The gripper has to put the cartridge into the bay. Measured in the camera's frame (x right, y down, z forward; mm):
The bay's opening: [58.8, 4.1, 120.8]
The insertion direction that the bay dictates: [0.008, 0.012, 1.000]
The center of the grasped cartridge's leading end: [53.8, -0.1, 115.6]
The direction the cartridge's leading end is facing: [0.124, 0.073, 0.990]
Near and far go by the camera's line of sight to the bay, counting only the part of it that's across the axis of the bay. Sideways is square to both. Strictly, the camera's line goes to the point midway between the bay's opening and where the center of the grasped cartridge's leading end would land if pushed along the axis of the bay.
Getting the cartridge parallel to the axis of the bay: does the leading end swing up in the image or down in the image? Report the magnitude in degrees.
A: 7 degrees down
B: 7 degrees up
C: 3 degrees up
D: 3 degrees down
C

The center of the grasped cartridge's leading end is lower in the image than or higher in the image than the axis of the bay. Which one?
higher

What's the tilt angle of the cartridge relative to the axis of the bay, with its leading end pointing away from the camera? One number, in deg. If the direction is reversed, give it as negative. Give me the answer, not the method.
7

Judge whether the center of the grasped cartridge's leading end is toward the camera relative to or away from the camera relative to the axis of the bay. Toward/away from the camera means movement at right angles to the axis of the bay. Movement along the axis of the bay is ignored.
toward
